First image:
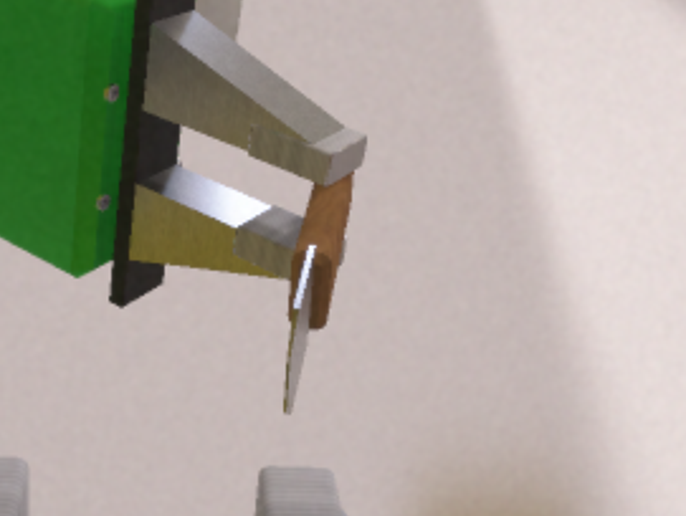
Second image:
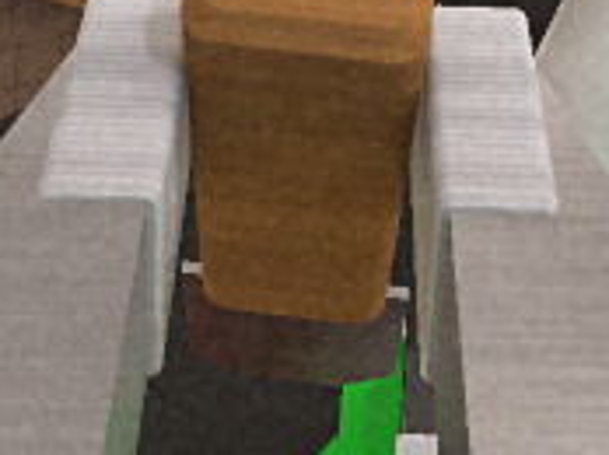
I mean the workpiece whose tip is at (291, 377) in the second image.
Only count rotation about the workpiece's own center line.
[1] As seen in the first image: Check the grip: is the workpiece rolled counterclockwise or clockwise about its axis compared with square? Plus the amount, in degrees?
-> Counterclockwise, 5°

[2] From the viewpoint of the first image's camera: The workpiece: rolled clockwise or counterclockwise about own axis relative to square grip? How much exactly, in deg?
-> Counterclockwise, 5°

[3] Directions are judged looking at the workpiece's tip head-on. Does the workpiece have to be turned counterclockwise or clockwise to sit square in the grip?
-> Clockwise

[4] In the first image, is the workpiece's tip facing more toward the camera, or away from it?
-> Toward
